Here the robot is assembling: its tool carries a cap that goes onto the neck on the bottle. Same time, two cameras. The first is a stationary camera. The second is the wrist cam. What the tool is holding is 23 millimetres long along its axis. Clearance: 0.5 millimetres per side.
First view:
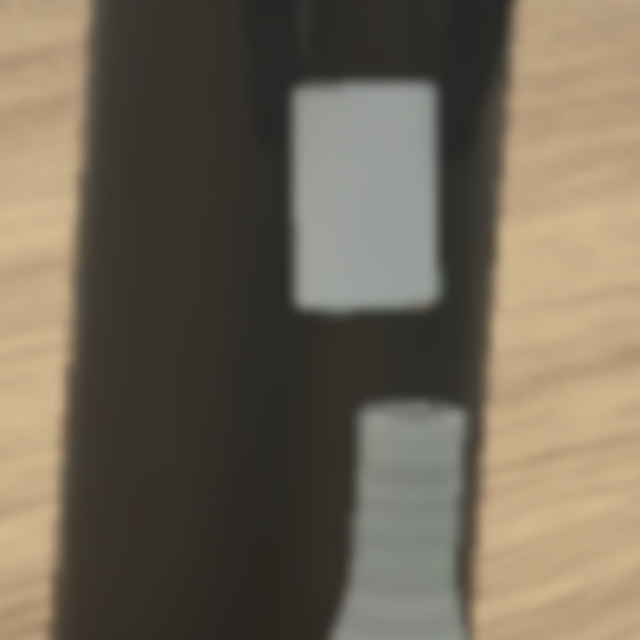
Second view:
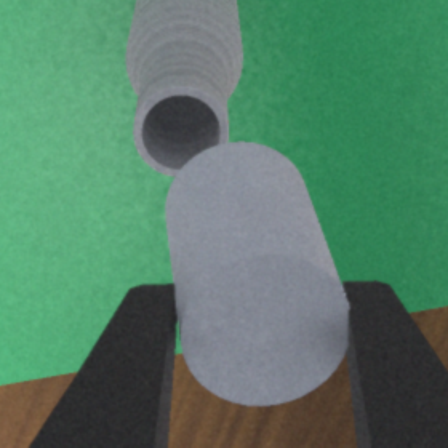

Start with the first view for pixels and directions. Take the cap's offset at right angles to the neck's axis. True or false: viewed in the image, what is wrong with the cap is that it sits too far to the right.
False
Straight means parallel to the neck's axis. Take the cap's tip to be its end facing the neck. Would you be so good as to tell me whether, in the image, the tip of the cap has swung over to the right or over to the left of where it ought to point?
It has swung 4.5° over to the right.
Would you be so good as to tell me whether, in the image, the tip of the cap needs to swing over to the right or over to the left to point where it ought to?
It needs to swing 4.5° over to the left.
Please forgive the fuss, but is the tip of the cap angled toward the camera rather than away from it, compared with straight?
Yes
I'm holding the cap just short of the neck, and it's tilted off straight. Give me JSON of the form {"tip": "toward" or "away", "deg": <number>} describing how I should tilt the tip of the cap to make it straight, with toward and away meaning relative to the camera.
{"tip": "away", "deg": 4.9}
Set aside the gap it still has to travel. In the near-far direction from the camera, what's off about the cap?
It's too far from the camera.
